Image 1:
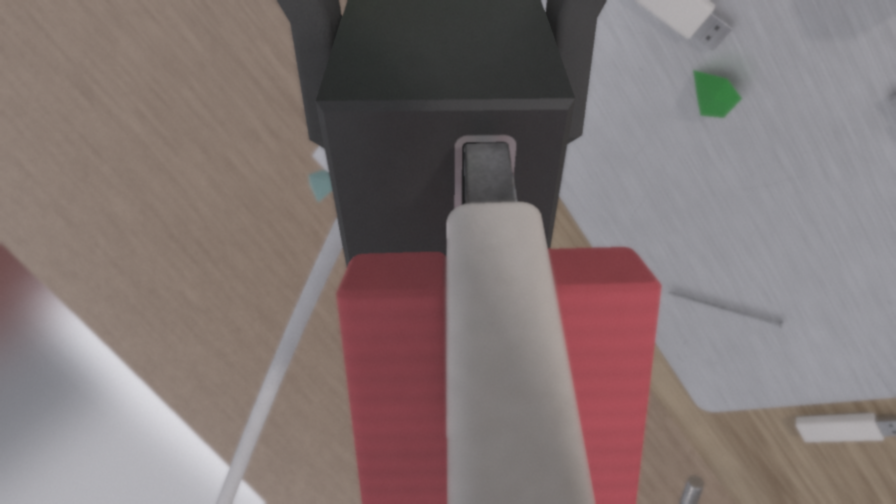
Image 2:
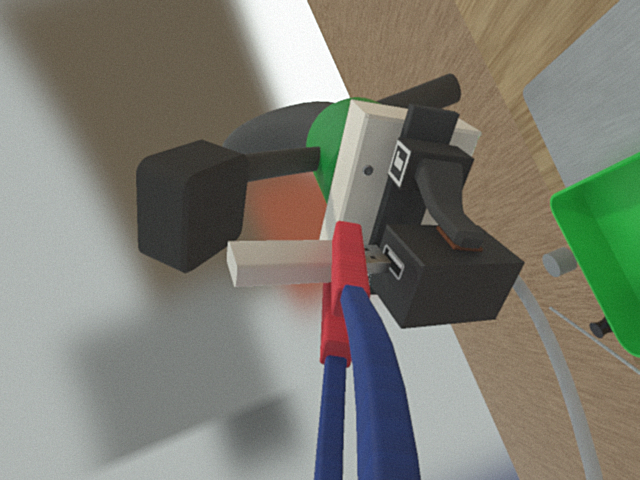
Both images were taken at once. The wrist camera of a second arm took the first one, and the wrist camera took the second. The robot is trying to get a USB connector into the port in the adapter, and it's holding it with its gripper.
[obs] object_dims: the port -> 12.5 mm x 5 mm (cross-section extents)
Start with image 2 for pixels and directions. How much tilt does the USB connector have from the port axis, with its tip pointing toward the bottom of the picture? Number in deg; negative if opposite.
-0.3

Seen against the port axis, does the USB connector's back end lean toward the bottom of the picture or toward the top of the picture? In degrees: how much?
Down, 0.3°

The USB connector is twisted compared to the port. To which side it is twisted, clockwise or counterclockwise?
Counterclockwise

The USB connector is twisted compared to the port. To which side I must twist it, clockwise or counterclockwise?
Clockwise

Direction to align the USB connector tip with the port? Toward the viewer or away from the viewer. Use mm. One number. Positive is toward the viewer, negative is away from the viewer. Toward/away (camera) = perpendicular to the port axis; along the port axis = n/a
1.7

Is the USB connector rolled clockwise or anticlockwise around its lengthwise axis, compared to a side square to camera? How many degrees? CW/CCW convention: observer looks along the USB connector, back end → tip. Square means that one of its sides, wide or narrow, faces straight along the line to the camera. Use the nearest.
Clockwise, 33.0°
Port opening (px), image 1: x=483, y=188
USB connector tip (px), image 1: x=485, y=189
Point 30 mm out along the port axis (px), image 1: x=505, y=430
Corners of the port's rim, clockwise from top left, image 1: x=462, y=141, x=509, y=141, x=502, y=229, x=460, y=229
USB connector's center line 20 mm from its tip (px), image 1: x=498, y=338
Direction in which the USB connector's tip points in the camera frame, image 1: [0.00, -0.69, 0.72]
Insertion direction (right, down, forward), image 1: [-0.01, -0.69, 0.72]
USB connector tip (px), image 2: x=382, y=258
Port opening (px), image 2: x=392, y=261
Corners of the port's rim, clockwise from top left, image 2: x=386, y=246, x=403, y=266, x=398, y=278, x=382, y=257
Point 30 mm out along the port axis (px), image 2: x=313, y=264
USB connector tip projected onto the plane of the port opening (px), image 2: x=389, y=258
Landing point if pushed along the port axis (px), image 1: x=484, y=173
